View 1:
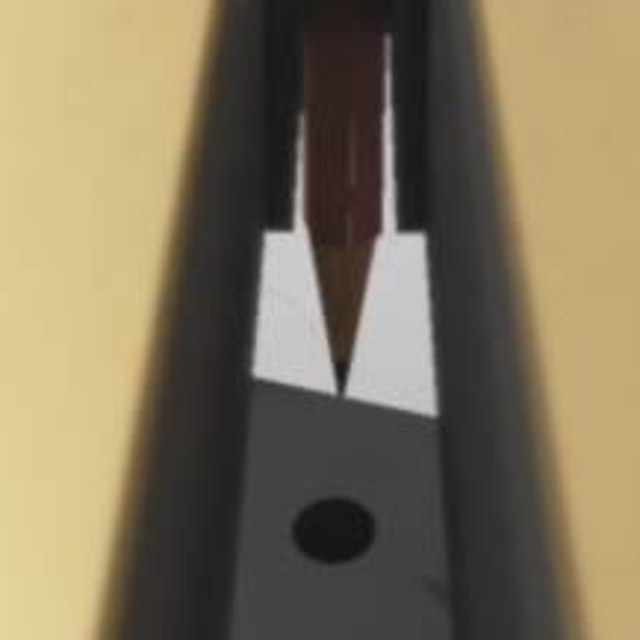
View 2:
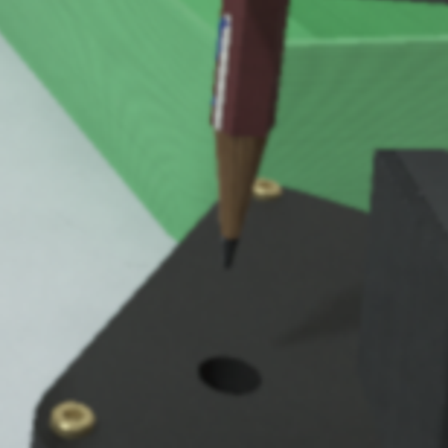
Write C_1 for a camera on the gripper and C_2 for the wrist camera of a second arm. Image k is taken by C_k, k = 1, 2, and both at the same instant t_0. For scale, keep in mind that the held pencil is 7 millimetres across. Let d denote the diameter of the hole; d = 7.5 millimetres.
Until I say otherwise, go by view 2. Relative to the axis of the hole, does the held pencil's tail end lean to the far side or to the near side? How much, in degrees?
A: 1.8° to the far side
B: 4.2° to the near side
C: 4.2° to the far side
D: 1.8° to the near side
A

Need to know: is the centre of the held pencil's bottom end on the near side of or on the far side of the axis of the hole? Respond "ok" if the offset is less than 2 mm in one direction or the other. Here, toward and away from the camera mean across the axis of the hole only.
ok

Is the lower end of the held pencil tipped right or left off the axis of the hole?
right

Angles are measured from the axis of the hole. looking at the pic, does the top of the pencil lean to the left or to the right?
left

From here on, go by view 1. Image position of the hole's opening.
[334, 530]

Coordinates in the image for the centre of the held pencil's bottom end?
[341, 393]

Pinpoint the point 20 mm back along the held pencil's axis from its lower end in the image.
[343, 193]

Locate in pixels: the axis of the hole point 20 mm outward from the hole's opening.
[326, 355]

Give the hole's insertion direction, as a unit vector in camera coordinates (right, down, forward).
[0.03, 0.90, 0.44]

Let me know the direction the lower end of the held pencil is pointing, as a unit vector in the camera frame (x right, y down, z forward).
[-0.01, 0.93, 0.37]

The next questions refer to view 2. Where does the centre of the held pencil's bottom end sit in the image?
[227, 268]

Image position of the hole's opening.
[229, 375]

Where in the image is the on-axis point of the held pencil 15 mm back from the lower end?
[240, 141]

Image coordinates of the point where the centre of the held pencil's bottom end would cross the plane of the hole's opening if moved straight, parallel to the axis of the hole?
[206, 366]

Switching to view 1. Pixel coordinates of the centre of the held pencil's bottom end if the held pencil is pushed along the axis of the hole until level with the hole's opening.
[346, 506]
